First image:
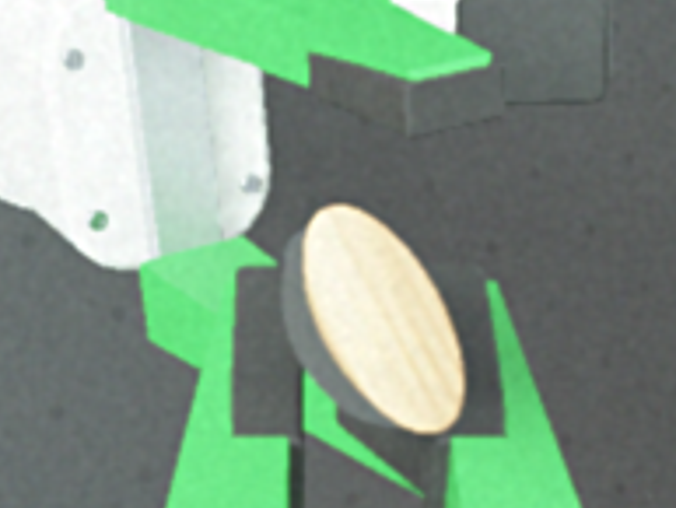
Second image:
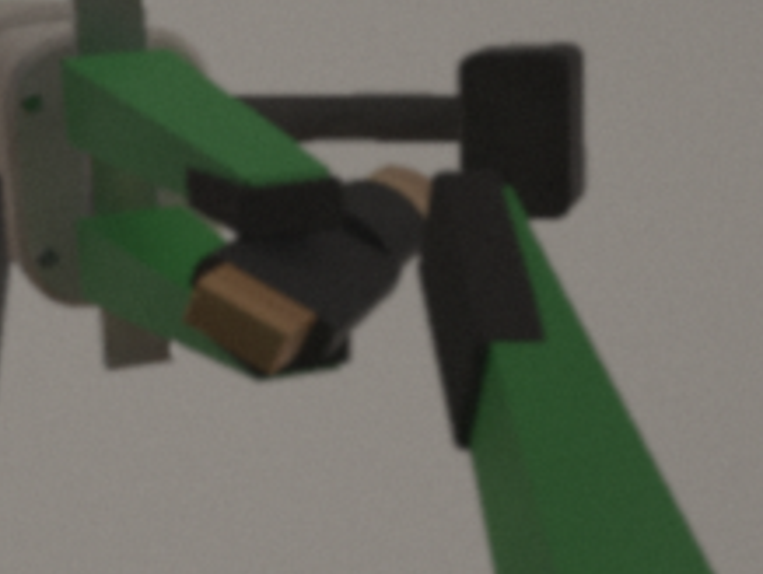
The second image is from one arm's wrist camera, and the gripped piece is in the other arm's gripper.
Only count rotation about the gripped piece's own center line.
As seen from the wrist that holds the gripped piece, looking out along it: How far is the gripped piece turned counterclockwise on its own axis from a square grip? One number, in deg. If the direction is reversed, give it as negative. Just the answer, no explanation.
29
